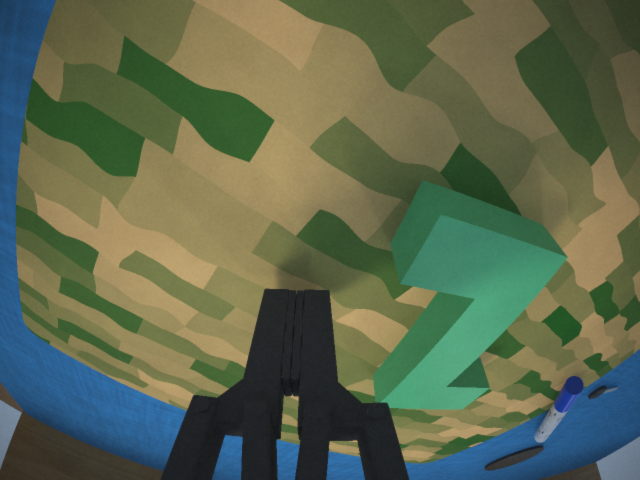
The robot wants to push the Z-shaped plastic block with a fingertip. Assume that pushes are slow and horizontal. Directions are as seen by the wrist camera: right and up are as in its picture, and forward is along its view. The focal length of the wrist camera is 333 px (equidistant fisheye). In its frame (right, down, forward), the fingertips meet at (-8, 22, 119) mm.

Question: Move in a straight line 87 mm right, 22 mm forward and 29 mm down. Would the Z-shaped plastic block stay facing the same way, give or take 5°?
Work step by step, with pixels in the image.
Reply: The push goes from (297, 301) to (484, 347).
In the image, it goes mostly right.
The center of mass is at (453, 332). Projected to the push's height, it's at (451, 328).
The push's line passes below the center of mass.
Pushing right, below the center of mass, turns it counterclockwise.
Answer: No

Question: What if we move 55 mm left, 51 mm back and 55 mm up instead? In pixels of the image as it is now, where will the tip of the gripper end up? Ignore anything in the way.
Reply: (82, 116)

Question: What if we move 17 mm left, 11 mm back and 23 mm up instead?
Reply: (244, 236)
